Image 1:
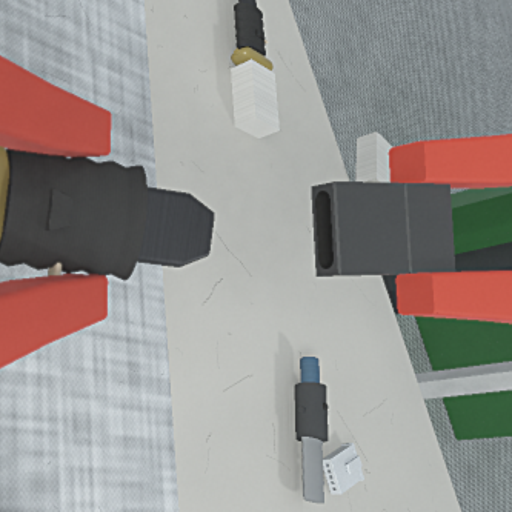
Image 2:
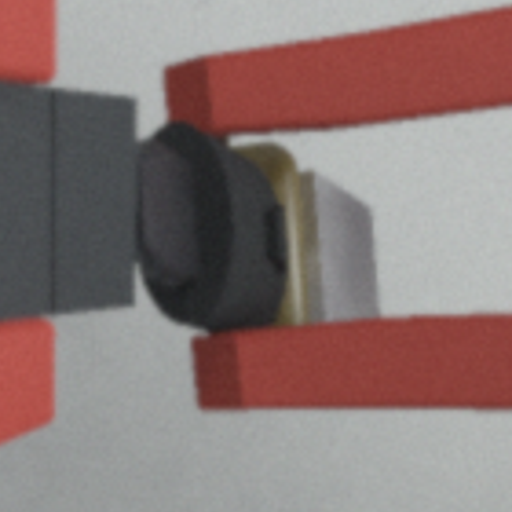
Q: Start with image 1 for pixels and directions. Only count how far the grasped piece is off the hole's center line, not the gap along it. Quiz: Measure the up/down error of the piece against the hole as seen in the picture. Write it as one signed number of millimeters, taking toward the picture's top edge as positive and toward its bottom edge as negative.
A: -1 mm
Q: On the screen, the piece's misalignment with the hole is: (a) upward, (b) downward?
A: (b) downward
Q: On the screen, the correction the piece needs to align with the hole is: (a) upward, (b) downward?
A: (a) upward
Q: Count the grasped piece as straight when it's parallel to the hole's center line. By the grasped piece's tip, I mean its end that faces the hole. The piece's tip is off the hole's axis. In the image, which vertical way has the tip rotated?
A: Down
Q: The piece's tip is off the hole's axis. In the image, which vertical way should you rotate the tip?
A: Up
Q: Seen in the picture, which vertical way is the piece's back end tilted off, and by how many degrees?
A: Up, 7.5°
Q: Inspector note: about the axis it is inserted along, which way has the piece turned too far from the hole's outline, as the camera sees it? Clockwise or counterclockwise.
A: clockwise
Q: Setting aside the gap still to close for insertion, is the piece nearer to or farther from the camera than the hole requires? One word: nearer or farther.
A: farther
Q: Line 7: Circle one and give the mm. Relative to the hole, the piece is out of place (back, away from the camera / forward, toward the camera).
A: Back, away from the camera, 6 mm
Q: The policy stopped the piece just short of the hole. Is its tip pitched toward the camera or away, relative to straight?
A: Its tip is pitched toward the camera.
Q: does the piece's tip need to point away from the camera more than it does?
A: yes
